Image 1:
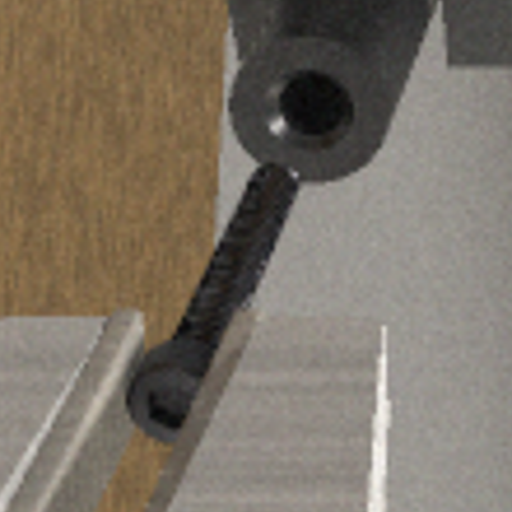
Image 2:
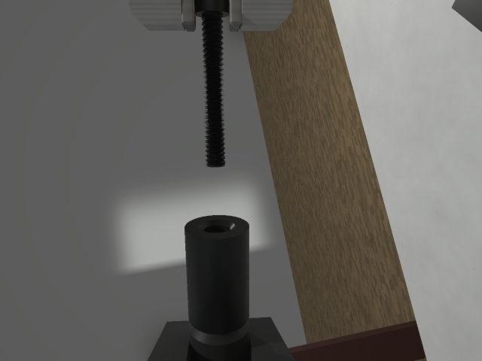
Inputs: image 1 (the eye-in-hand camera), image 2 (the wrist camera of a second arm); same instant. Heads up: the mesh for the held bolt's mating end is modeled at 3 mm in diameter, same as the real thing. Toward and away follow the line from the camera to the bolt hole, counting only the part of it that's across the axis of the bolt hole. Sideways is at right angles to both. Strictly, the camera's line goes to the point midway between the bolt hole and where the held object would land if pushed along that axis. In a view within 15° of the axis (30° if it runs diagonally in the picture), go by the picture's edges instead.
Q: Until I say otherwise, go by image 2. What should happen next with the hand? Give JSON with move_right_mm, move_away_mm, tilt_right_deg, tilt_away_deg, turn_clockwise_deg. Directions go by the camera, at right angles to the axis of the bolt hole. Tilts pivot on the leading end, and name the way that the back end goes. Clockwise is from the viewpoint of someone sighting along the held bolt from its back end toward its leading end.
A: {"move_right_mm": 0.0, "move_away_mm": 0.0, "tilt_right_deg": 0, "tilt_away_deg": 0, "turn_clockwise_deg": 0}
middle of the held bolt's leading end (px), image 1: (275, 183)
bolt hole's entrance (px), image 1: (309, 110)
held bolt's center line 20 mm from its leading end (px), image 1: (187, 373)
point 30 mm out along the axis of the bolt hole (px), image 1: (184, 379)
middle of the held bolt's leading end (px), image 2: (215, 165)
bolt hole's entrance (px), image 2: (216, 225)
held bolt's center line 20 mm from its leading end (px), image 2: (212, 19)
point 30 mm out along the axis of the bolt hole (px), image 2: (212, 14)
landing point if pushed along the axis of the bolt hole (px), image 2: (217, 225)
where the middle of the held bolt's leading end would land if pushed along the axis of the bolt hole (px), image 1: (309, 110)
